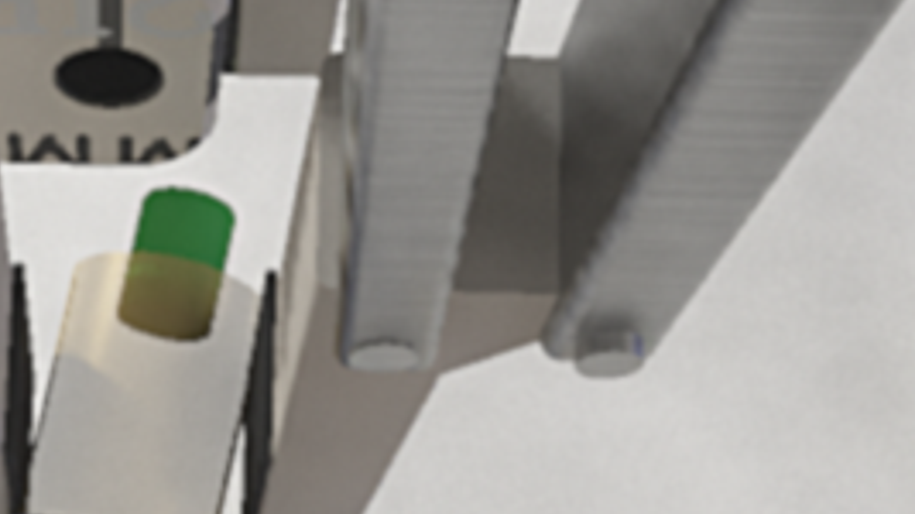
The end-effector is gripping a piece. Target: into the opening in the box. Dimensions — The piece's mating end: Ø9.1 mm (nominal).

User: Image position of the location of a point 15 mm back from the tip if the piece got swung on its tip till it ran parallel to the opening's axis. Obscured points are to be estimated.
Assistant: (184, 358)

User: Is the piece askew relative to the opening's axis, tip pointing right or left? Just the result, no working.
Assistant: Right

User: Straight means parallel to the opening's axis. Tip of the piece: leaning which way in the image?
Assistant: Right

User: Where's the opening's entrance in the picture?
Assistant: (108, 78)

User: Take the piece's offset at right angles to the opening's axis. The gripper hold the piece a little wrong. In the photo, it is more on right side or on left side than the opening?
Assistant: Right side

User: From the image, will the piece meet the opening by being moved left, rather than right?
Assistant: Yes

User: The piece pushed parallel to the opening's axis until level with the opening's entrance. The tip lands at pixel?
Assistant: (194, 82)

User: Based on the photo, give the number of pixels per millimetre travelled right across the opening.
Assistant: 10.6

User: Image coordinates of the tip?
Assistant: (189, 206)

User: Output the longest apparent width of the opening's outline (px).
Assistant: 102

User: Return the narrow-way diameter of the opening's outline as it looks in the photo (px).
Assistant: 57

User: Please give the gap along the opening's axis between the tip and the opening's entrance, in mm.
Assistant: 13

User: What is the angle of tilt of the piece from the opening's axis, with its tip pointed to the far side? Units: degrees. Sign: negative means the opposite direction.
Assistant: -6

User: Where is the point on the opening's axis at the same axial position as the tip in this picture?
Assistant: (103, 202)

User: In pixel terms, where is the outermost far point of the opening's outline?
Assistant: (108, 106)
